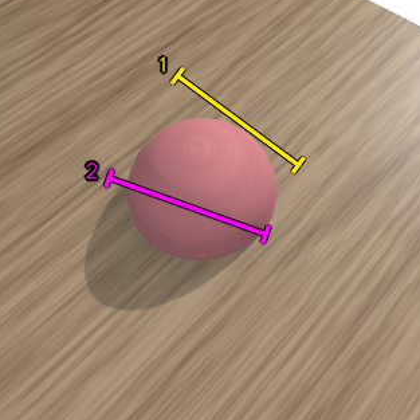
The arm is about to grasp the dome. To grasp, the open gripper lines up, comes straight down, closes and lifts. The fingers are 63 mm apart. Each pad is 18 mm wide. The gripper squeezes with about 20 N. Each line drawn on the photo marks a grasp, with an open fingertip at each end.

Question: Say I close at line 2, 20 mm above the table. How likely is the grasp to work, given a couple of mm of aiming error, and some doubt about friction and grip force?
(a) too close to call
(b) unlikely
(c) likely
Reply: b
